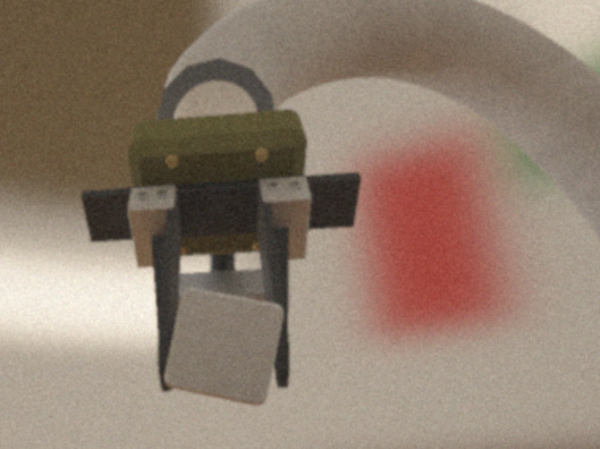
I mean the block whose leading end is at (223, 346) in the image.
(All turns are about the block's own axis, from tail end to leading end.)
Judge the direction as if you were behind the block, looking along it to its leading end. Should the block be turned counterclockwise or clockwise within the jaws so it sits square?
clockwise
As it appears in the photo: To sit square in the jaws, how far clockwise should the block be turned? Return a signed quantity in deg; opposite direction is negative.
-13
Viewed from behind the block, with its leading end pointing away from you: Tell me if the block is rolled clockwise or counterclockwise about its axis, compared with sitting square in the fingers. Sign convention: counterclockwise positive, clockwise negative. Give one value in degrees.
13
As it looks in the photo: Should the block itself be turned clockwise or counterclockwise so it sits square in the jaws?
counterclockwise
